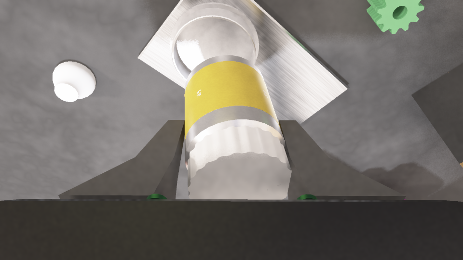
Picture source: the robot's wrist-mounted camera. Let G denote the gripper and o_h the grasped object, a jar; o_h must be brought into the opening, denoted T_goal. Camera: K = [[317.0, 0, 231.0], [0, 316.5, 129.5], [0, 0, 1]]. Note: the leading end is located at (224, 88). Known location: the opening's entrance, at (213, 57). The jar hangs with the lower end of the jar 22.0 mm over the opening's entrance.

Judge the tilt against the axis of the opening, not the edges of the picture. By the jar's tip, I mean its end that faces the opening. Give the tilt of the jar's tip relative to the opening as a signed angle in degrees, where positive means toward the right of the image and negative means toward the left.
-7°

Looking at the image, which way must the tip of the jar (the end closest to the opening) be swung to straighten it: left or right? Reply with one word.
right

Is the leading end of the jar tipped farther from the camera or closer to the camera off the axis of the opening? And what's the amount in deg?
1° farther

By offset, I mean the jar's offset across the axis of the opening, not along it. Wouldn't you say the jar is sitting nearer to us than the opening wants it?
No

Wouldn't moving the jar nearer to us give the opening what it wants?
Yes

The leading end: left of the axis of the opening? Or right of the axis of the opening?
Right
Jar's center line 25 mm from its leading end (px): (230, 122)
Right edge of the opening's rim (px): (253, 60)
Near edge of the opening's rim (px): (215, 18)
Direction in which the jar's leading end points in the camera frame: [-0.11, -0.67, 0.74]
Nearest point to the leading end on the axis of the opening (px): (211, 81)
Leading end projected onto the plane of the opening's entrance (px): (225, 64)
